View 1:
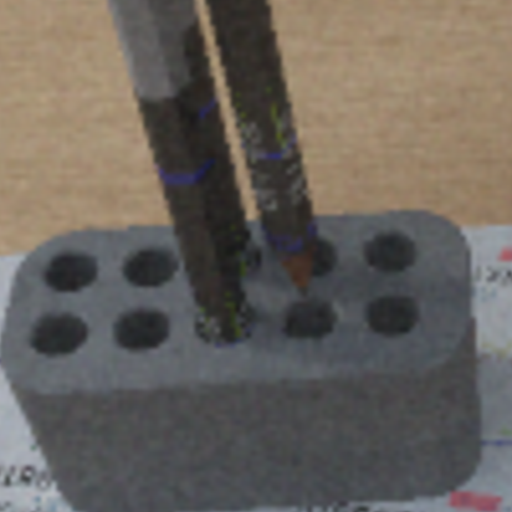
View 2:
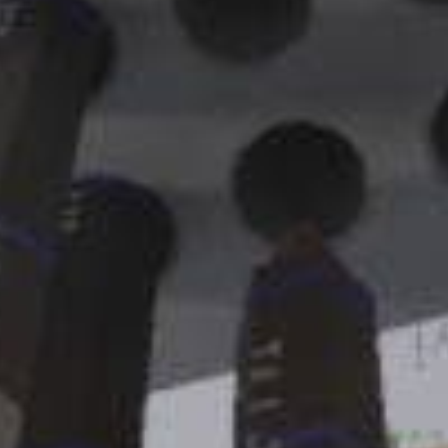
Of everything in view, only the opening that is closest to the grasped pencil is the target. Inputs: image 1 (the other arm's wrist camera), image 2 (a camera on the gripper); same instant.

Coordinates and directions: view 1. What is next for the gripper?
It's lined up and straight, so slide it straight in.
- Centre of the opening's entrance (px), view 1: (309,317)
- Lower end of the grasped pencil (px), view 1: (304,295)
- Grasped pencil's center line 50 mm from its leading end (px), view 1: (257,89)
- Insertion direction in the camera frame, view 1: [0.02, 0.66, 0.75]
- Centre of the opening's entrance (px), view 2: (300,189)
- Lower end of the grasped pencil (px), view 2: (302,221)
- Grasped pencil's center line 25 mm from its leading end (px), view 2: (307,381)
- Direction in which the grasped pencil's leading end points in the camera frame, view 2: [-0.02, -0.41, 0.91]
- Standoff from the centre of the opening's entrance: 6.4 mm
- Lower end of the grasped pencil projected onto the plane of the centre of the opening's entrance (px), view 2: (300,189)
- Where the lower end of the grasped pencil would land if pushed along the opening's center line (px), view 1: (309,317)
